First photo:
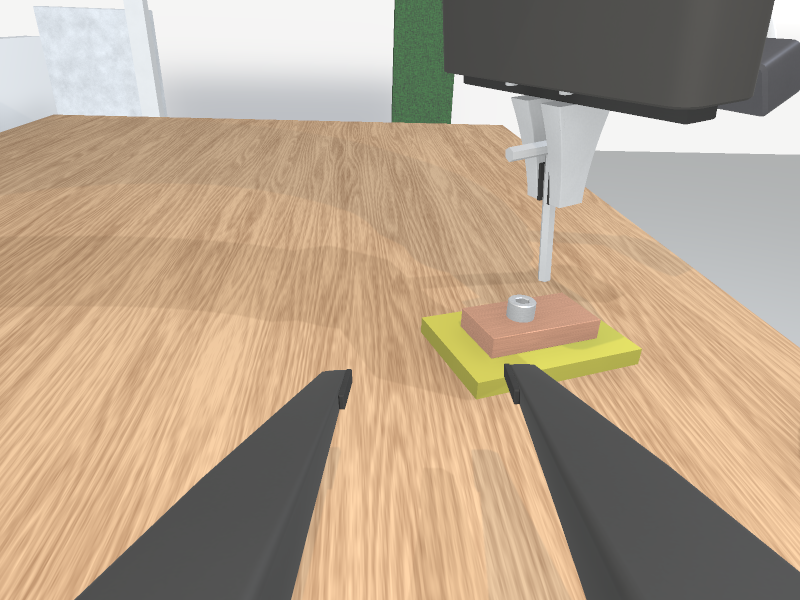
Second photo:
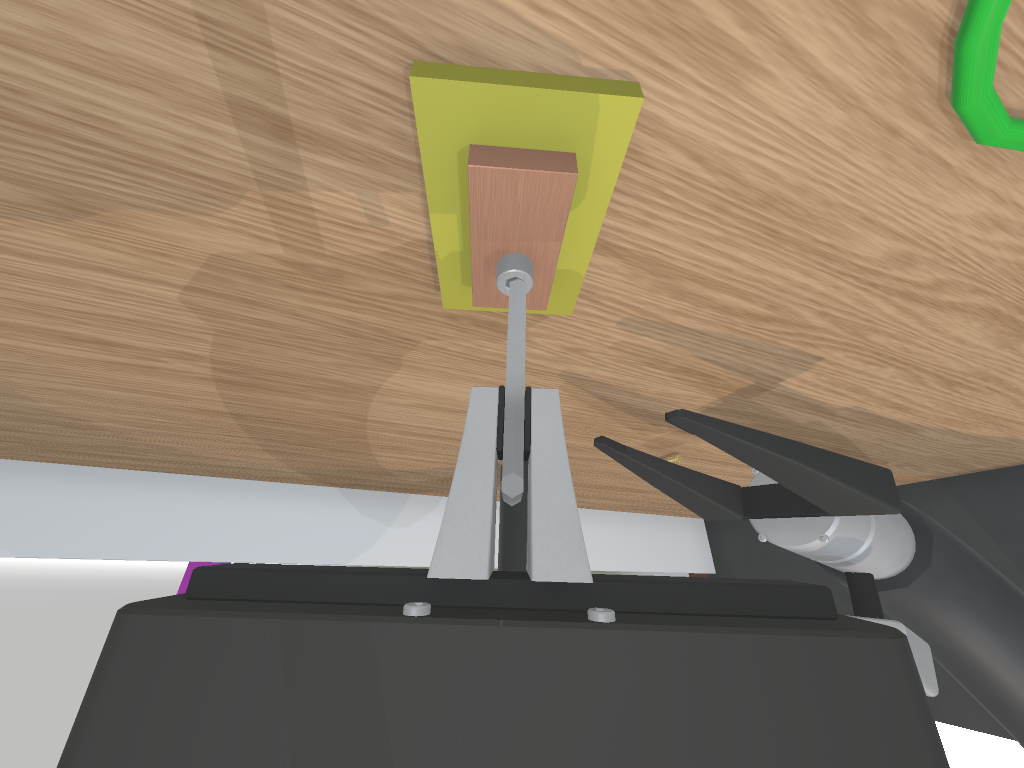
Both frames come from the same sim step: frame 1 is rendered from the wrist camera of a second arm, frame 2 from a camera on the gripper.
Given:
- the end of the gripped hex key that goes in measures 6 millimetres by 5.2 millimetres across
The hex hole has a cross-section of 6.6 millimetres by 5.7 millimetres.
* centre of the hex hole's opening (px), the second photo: (514, 284)
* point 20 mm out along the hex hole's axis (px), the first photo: (528, 261)
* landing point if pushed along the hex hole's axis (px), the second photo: (518, 262)
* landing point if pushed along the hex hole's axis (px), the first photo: (540, 297)
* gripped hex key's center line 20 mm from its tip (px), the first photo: (546, 239)
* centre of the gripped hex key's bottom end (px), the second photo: (517, 284)
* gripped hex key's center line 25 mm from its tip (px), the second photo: (516, 355)
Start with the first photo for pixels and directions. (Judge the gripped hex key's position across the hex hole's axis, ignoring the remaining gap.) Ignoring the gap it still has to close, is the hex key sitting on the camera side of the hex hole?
No
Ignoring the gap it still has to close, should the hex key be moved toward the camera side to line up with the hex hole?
Yes
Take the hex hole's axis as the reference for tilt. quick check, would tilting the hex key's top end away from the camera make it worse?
no
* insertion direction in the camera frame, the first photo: [-0.03, 0.89, 0.45]
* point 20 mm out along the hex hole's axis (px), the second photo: (514, 330)
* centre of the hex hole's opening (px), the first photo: (522, 300)
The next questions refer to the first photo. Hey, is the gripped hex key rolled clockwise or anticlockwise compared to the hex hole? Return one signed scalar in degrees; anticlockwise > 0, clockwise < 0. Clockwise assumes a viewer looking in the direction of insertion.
+4
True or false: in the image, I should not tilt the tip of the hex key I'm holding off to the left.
False
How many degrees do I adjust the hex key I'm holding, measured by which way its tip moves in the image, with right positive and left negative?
-5°
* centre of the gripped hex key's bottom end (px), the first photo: (543, 279)
